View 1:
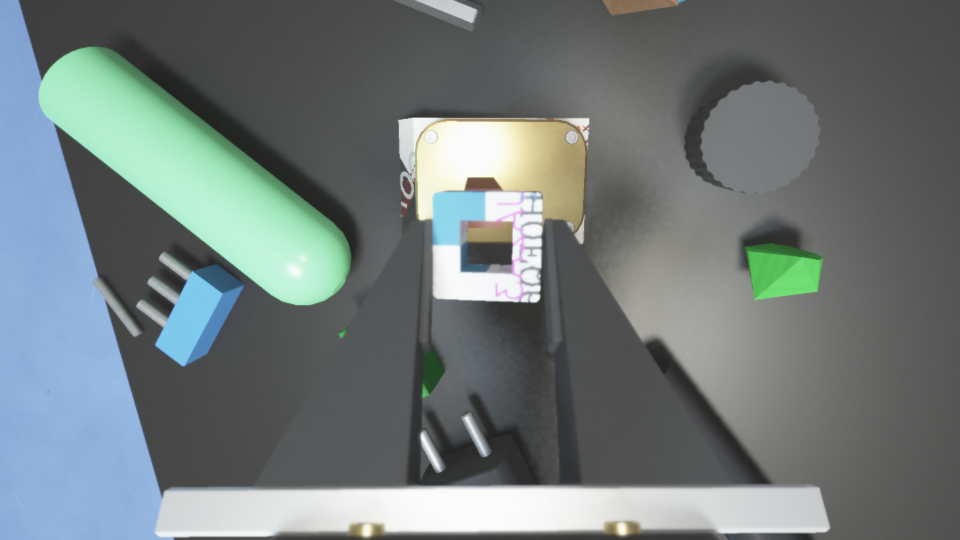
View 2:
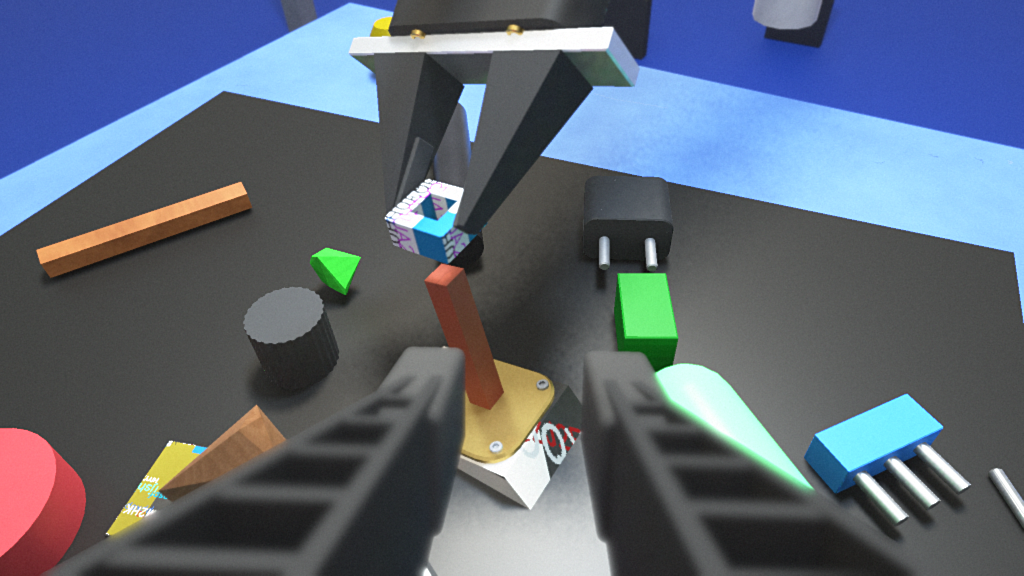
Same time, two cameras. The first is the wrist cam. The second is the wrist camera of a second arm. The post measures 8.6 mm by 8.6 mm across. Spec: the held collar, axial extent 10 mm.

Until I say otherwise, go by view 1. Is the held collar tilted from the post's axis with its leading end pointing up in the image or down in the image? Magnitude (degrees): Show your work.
Leading end at (491, 240)
10 mm back along its center line: (486, 247)
If it were straight, that would be at (493, 249)
The difference has a component of 2.0 px up in the image
At about 5.28 px/mm, that's 2.0 / 5.28 = 0.4 mm
Its back end leans asin(0.4 / 10) = 2° that way, so its leading end points down in the image
Answer: down, 2°
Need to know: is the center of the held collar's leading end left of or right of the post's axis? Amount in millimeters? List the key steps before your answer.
Leading end at (491, 240), post at (483, 208)
Gap along the axis ≈ 10.4 mm
Pushed straight on, it lands at (490, 232)
Its miss has a component of 7.0 px right
Scale that way ≈ 4.48 px/mm
Offset = 7.0 / 4.48 = 1.6 mm
Answer: right, 1.6 mm
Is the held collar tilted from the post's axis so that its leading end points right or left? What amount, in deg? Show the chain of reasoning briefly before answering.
Leading end at (491, 240)
10 mm back along its center line: (486, 247)
If it were straight, that would be at (493, 249)
The difference has a component of 7.6 px left
At about 5.37 px/mm, that's 7.6 / 5.37 = 1.4 mm
Its back end leans asin(1.4 / 10) = 8° that way, so its leading end points right
Answer: right, 8°
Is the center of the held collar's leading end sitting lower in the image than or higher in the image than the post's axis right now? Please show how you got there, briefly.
Leading end at (491, 240), post at (483, 208)
Gap along the axis ≈ 10.4 mm
Pushed straight on, it lands at (490, 232)
Its miss has a component of 24.1 px down in the image
Scale that way ≈ 4.46 px/mm
Offset = 24.1 / 4.46 = 5.4 mm
Answer: lower
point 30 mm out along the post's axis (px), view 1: (486, 228)
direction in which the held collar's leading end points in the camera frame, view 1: [0.13, -0.18, 0.97]
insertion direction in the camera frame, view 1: [-0.01, -0.22, 0.97]
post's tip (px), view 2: (443, 274)
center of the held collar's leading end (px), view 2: (440, 234)
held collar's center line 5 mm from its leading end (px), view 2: (437, 220)
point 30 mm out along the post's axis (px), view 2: (412, 184)
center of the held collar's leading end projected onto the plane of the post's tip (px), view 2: (450, 263)
